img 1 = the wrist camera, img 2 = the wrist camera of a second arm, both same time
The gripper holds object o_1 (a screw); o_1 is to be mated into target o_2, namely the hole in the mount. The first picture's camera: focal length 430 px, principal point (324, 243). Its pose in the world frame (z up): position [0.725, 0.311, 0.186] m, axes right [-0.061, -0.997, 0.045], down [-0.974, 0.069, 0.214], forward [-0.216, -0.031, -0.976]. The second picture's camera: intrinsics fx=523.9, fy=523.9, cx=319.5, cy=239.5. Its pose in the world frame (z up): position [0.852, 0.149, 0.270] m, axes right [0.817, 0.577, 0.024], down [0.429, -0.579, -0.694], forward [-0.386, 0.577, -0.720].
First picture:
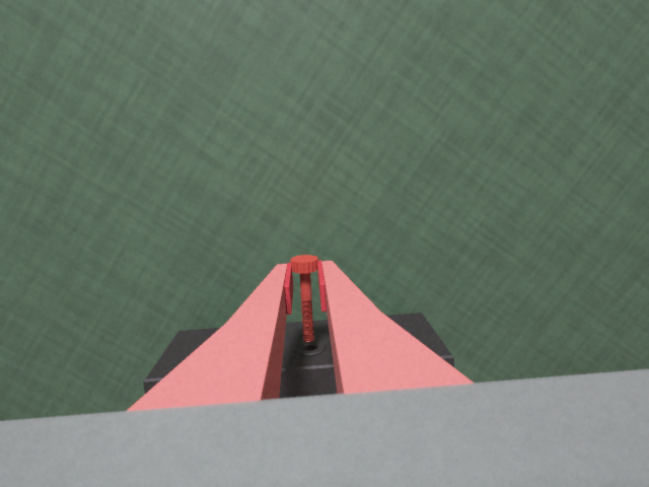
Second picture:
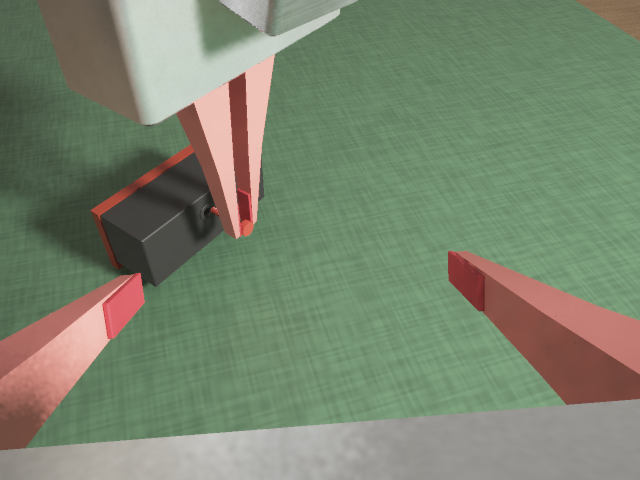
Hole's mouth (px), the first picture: (310, 346)
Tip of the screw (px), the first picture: (308, 339)
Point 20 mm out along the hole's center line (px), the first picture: (306, 296)
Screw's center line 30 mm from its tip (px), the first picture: (304, 260)
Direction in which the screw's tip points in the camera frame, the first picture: [0.04, 0.97, 0.25]
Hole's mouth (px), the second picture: (207, 212)
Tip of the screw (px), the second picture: (212, 209)
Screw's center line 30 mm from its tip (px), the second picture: (247, 228)
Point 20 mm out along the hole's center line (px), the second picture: (230, 225)
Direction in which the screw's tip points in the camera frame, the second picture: [-0.80, -0.42, 0.42]
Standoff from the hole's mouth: 5.2 mm
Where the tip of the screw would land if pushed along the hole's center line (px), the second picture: (206, 206)
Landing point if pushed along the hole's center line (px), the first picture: (309, 352)
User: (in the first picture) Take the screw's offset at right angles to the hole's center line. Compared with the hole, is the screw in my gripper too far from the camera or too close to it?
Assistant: It's too close to the camera.
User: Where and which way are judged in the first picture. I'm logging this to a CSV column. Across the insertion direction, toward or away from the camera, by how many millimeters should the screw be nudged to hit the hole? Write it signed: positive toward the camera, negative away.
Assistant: -4.8
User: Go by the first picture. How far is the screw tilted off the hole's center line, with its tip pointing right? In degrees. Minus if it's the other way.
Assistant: -1.2
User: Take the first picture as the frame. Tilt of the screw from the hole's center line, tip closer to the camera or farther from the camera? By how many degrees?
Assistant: Farther, 2.0°
